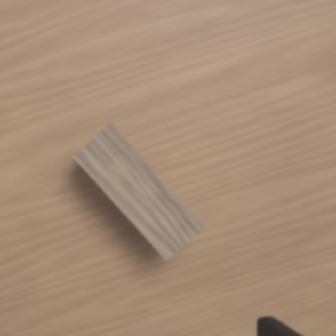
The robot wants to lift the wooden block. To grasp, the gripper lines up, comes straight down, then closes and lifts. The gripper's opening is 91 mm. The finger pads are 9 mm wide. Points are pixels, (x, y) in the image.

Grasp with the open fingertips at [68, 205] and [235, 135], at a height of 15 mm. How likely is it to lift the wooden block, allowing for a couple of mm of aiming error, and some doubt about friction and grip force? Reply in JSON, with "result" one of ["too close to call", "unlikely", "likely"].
{"result": "likely"}
